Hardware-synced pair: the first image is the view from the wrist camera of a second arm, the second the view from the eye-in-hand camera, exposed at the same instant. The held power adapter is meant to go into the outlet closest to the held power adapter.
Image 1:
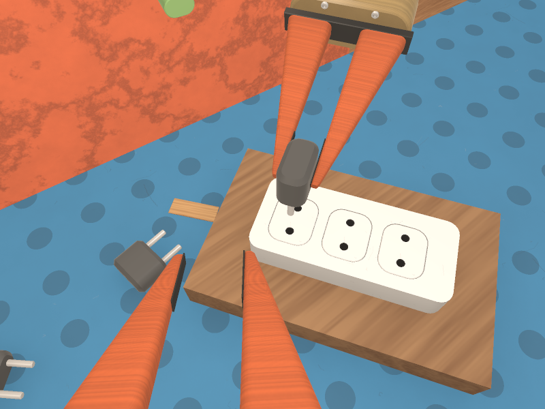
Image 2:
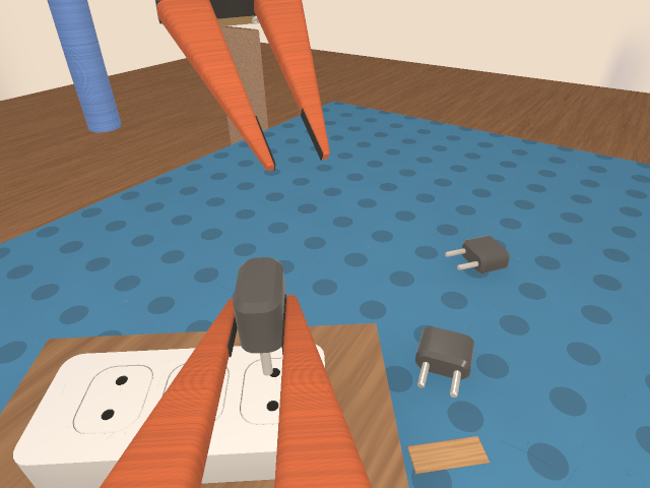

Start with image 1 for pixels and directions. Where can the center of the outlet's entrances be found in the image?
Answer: (293, 219)
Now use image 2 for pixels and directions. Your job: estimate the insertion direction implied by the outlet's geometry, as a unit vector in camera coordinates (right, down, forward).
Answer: [0.02, 0.82, 0.57]
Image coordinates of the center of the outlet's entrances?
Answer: (273, 388)
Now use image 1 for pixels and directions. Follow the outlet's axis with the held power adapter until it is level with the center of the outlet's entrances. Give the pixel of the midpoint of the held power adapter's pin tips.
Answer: (293, 219)
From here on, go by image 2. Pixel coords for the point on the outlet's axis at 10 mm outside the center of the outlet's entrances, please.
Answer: (271, 375)
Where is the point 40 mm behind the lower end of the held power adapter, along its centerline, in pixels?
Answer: (259, 287)
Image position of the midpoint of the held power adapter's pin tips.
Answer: (269, 355)
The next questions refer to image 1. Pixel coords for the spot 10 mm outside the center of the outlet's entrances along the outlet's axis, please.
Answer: (294, 212)
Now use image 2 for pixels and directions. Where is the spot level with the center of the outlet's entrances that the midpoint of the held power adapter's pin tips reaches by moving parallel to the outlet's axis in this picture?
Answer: (273, 388)
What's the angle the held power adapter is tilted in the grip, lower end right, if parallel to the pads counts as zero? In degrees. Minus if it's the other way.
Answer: 0.2
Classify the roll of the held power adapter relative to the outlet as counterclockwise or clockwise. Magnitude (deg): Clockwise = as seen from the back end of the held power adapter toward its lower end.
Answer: 0.0°
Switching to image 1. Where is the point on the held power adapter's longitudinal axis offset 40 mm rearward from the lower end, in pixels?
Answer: (297, 163)
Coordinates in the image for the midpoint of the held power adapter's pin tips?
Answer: (294, 201)
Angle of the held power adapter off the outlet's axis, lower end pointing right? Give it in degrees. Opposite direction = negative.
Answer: -0.2
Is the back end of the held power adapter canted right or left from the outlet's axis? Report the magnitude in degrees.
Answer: right, 0.2°
